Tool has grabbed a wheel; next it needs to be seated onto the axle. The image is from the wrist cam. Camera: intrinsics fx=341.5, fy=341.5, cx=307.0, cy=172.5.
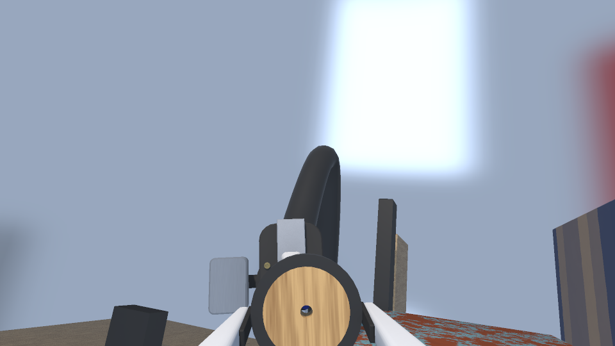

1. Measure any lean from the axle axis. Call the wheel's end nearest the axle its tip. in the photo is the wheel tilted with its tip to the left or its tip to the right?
right
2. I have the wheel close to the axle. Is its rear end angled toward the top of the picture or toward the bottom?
Bottom
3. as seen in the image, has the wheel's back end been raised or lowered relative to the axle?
it's been lowered.
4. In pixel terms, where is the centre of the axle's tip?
(305, 305)
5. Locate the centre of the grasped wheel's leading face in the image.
(306, 306)
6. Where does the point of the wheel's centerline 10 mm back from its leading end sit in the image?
(306, 311)
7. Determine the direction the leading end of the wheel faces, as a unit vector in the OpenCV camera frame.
[-0.01, 0.18, 0.98]
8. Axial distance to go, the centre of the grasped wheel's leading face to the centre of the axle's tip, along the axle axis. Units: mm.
Hard to tell when looking along the axis: about 0 to 17 mm. A side view would settle it.
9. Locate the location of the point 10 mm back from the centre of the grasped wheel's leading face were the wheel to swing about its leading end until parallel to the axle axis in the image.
(308, 309)
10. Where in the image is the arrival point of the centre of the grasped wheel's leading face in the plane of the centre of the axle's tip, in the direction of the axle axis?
(305, 305)
